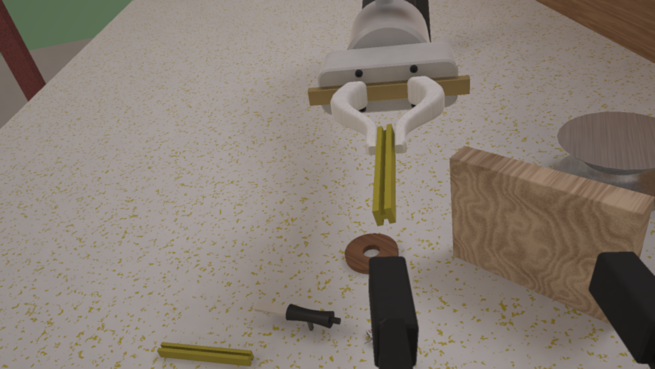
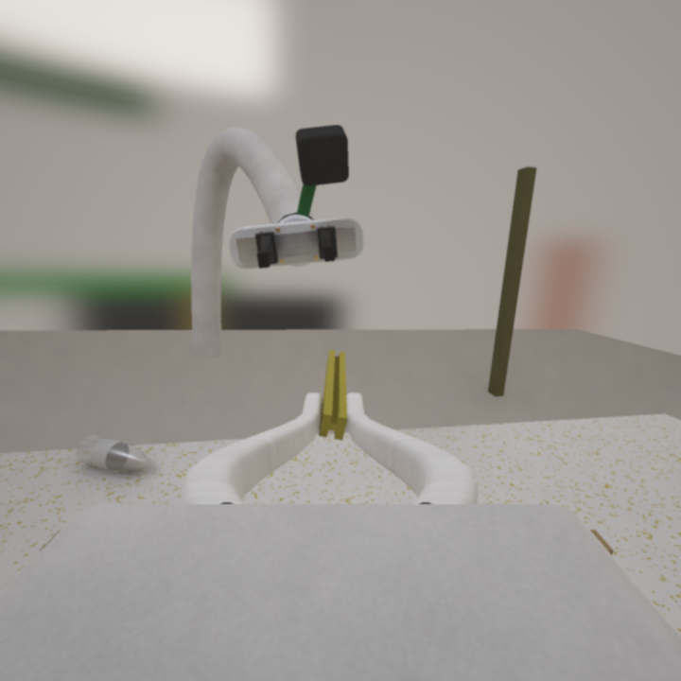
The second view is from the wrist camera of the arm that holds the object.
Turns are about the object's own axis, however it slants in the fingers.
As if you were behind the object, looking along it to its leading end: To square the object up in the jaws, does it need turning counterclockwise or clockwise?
counterclockwise

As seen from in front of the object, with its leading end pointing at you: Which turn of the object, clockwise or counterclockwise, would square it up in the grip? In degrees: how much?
clockwise, 12°

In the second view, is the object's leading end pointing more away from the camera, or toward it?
away
